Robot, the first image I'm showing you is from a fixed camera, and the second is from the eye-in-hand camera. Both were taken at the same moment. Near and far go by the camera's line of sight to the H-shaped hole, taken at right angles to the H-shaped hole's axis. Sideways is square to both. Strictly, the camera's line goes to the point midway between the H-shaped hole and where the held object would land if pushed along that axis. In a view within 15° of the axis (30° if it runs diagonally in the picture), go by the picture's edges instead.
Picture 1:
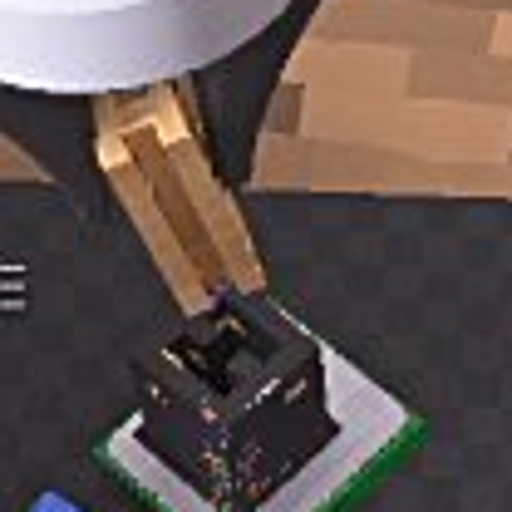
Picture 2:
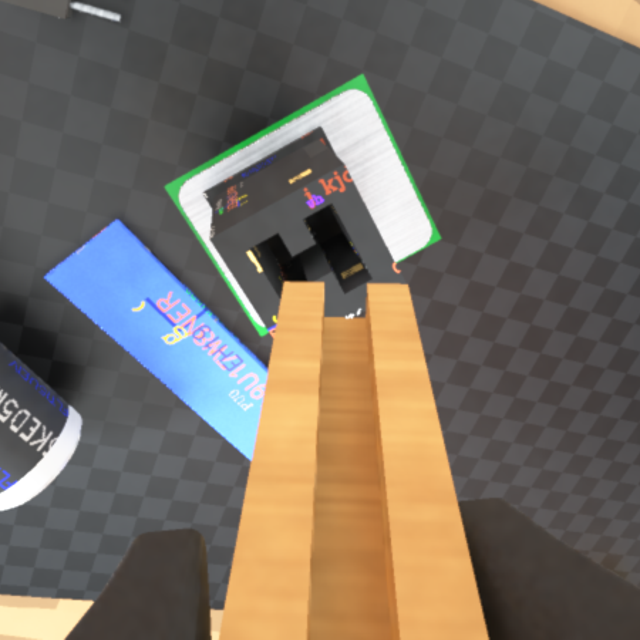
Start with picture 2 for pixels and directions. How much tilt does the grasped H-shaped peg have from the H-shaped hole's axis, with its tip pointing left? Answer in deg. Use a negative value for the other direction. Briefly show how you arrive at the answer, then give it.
Tip at (344, 332)
30 mm back along its center line: (346, 486)
If it were straight, that would be at (397, 464)
The difference has a component of 56.4 px left
At about 9.4 px/mm, that's 56.4 / 9.4 = 6.0 mm
Its back end leans asin(6.0 / 30) = 12° that way, so its tip points right
So: -12
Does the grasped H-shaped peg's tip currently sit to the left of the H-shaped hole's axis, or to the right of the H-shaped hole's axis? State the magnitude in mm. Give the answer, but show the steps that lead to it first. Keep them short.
Tip at (344, 332), H-shaped hole at (312, 264)
Gap along the axis ≈ 30.9 mm
Pushed straight in, it lands at (315, 263)
Its miss has a component of 3.8 px right
Scale that way ≈ 4.88 px/mm
Offset = 3.8 / 4.88 = 0.8 mm
So: 0.8 mm right
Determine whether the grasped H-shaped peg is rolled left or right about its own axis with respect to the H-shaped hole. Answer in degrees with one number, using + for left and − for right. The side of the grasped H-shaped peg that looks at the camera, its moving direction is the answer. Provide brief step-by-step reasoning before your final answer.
Across its tip, its midline runs from (290, 331) to (398, 333)
Matched to the H-shaped hole, that would run from (296, 352) to (394, 312)
So it's rolled about 28° right
So: -28
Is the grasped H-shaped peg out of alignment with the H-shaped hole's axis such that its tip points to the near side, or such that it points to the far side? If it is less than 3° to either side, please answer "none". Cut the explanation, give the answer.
none
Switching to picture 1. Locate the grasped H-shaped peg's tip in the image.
(215, 267)
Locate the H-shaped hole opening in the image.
(224, 347)
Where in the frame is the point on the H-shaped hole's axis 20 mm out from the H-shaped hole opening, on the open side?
(216, 297)
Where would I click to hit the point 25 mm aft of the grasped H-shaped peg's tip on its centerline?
(187, 214)
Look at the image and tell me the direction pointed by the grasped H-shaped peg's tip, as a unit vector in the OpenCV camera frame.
[0.25, 0.51, 0.83]
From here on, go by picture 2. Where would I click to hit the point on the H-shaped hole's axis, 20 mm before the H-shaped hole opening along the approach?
(328, 304)
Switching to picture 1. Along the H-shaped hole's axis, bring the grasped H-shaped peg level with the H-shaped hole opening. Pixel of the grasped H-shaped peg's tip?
(227, 346)
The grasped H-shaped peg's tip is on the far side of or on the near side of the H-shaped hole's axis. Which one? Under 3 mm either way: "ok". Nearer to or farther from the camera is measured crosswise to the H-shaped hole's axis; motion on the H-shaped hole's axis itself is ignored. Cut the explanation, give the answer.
ok
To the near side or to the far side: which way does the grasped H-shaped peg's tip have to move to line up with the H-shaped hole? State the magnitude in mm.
0.3 mm to the near side
